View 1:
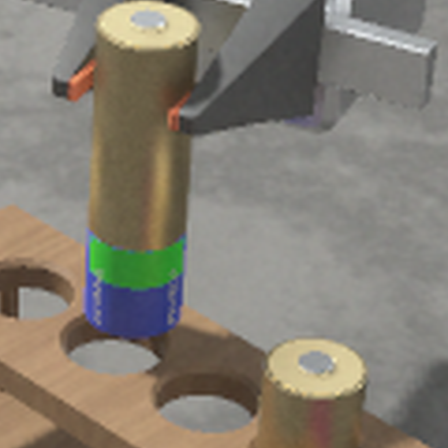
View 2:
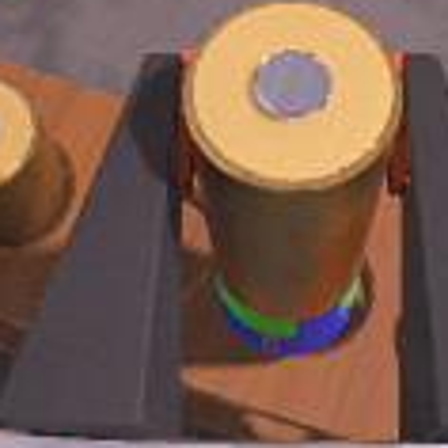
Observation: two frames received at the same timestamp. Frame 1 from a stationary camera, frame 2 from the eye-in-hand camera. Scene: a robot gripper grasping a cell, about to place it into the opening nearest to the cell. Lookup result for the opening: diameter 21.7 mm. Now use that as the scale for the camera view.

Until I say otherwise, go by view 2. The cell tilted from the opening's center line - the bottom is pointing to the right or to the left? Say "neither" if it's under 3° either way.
neither

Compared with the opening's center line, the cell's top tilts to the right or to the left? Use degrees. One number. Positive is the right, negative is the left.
1

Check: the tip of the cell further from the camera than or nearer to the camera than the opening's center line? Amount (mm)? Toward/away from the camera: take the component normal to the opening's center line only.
nearer, 3 mm

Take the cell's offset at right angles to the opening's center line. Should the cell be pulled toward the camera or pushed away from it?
pushed

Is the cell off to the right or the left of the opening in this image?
The left

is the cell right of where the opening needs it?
no
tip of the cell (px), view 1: (132,311)
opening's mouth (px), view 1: (114,341)
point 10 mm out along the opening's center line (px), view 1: (117,303)
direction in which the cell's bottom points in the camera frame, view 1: [-0.03, 0.83, 0.56]
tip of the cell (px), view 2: (286,292)
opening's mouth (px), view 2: (302,288)
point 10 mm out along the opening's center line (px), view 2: (303,270)
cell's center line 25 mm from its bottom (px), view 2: (288,241)
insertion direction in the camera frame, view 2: [0.00, 0.49, 0.87]
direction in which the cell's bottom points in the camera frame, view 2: [-0.01, 0.49, 0.87]
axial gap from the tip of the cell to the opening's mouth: 7 mm
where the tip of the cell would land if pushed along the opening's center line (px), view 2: (286,303)
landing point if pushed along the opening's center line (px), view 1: (130,338)
